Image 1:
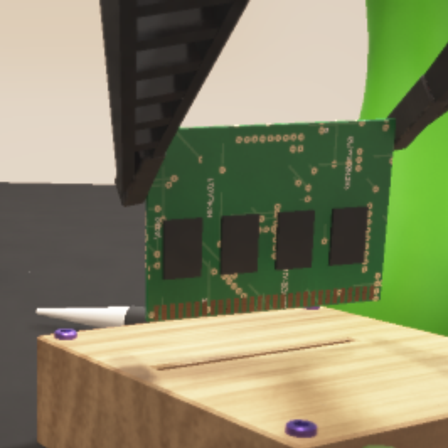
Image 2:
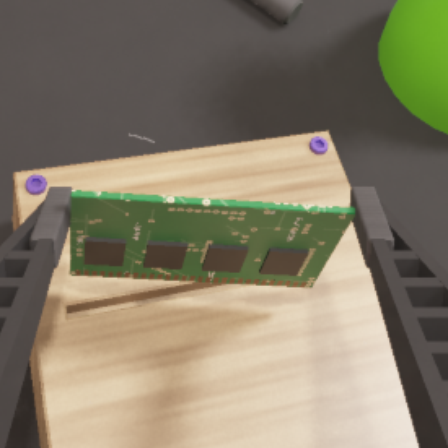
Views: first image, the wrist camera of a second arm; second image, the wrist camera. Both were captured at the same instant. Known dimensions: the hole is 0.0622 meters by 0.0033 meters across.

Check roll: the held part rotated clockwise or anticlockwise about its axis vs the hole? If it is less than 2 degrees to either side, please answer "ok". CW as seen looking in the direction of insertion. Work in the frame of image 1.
clockwise
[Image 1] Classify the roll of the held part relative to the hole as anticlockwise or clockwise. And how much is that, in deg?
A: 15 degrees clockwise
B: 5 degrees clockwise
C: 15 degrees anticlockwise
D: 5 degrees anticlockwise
A
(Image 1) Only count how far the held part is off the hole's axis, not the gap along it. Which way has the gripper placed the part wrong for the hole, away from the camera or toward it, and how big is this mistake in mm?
Toward the camera, 2 mm.
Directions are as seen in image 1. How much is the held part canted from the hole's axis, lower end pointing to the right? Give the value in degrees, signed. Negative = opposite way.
+1
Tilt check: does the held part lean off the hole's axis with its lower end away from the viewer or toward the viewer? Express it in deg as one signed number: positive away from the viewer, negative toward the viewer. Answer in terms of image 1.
+3
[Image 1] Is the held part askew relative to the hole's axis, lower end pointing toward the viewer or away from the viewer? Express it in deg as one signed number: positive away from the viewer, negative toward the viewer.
+3
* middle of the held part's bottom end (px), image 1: [266, 310]
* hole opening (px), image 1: [260, 352]
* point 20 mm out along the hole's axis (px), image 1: [266, 270]
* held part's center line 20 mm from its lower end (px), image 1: [270, 226]
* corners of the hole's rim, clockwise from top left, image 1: [151, 366], [348, 337], [357, 340], [160, 369]
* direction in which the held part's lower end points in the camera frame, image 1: [0.02, 0.94, 0.34]
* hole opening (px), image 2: [186, 289]
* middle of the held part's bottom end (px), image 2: [192, 279]
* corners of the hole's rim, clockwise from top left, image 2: [65, 304], [294, 263], [298, 274], [67, 317]
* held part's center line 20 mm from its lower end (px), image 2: [202, 246]
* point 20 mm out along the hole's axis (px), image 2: [199, 255]
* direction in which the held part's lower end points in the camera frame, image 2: [-0.13, 0.63, 0.77]
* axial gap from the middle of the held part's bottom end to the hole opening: 11 mm
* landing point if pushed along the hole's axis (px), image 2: [185, 296]
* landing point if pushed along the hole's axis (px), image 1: [263, 354]
